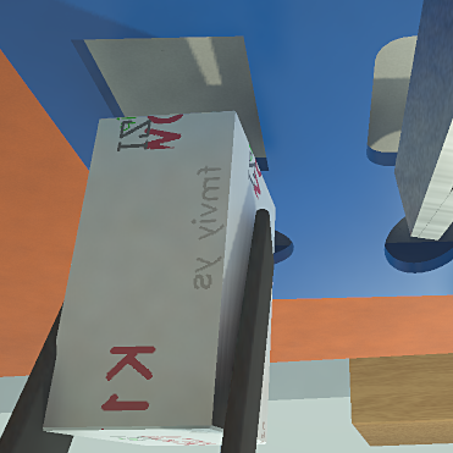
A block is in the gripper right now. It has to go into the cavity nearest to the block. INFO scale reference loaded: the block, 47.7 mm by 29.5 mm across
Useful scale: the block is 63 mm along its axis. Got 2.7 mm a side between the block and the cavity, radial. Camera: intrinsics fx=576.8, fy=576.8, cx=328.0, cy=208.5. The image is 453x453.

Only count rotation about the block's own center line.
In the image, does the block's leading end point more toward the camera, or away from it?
Away
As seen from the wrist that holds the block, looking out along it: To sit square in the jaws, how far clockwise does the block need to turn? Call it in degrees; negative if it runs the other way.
+5
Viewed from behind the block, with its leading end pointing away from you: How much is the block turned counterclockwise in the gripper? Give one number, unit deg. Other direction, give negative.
+5
